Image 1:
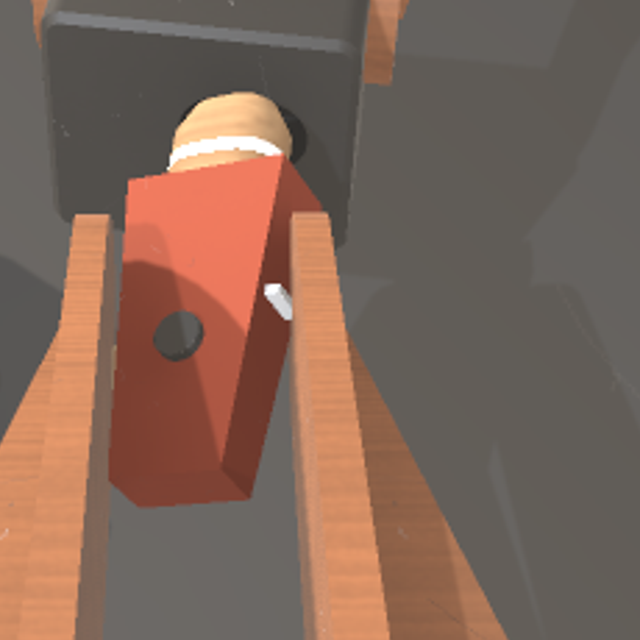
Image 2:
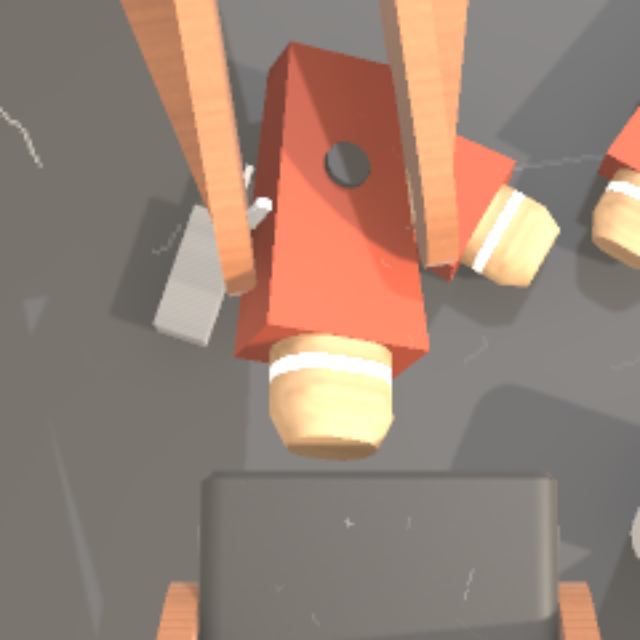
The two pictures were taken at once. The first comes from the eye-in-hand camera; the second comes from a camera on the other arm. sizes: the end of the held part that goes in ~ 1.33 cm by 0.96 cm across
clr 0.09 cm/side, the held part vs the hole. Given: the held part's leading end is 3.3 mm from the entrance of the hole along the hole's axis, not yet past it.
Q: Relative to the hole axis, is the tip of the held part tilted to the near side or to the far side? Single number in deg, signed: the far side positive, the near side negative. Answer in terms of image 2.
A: -10
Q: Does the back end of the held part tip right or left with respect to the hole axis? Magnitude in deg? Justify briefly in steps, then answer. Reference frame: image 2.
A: Tip at (331, 448)
30 mm back along its center line: (330, 191)
If it were straight, that would be at (332, 171)
The difference has a component of 2.2 px left
At about 9.18 px/mm, that's 2.2 / 9.18 = 0.2 mm
Its back end leans asin(0.2 / 30) = 0° that way
Final answer: 0°
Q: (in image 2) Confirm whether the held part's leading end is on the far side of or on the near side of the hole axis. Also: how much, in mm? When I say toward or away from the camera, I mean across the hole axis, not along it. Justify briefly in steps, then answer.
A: Image 2: tip at (331, 448), hole at (330, 487)
Image 1: tip at (237, 114), hole at (242, 135)
Let g be the gap along the axis, d the offset away from image 2's camera, and s the offset to the right in image 2
s ≈ 0.1 mm
In image 2 it looks 4.1 mm out along the axis: 0.99 g - 0.12 d = 4.1
In image 1 it looks -2.2 mm out along the axis: 0.7 g + 0.71 d + 0.11 s = -2.2
Solving: g = 3.4 mm, d = -6.4 mm
Final answer: 6.4 mm to the near side
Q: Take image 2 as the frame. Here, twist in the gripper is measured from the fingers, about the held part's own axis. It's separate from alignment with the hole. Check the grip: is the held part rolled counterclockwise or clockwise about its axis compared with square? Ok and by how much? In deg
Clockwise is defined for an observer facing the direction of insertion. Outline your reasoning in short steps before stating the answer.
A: Across its tip, its midline runs from (289, 442) to (373, 454)
Square in the fingers, that would run from (285, 449) to (377, 447)
So it's rolled about 26° counterclockwise
Final answer: 26° counterclockwise
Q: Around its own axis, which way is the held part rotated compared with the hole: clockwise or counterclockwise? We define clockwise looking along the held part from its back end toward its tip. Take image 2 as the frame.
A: counterclockwise
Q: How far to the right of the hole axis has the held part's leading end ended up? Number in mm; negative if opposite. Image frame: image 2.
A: +0.1
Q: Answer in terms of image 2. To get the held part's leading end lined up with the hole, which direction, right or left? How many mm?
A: 0.1 mm left
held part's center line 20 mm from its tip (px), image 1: (213, 266)
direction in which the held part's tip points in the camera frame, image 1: [0.14, -0.81, 0.57]
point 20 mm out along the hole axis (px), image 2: (330, 307)
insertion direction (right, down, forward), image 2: [0.00, 0.99, -0.12]
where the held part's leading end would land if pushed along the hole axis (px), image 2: (331, 480)
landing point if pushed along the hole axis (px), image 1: (241, 94)
